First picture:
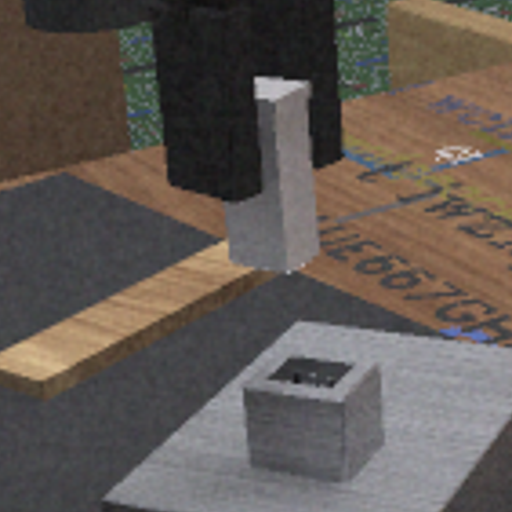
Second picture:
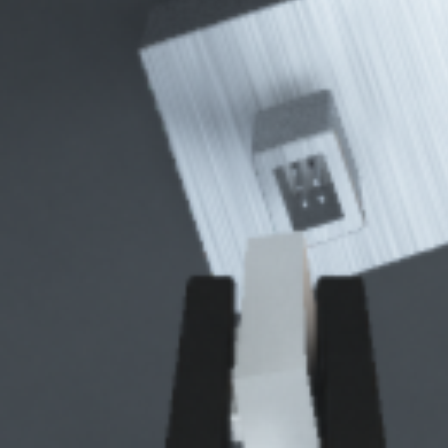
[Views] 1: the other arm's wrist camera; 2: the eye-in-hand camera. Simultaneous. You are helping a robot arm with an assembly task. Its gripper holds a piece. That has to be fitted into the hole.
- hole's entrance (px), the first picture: (311, 371)
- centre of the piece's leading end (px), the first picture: (275, 259)
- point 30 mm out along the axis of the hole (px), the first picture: (297, 194)
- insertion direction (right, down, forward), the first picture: [0.08, 0.93, 0.37]
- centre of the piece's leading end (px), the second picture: (280, 269)
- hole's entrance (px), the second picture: (308, 193)
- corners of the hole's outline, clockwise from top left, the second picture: (272, 169), (323, 152), (345, 217), (294, 234)
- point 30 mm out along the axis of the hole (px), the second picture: (316, 321)
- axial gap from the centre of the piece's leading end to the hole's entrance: 20.7 mm
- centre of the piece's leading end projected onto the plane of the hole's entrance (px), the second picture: (280, 187)
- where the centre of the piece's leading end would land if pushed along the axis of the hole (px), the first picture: (285, 381)

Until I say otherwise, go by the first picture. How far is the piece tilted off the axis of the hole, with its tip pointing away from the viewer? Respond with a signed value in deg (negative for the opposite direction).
0.8

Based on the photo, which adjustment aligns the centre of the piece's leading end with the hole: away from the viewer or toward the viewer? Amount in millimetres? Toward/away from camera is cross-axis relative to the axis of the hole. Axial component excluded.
2.7 mm away

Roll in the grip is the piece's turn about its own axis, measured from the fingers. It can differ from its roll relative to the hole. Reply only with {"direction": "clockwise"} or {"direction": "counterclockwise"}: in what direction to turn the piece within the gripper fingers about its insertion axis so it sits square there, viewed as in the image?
{"direction": "clockwise"}
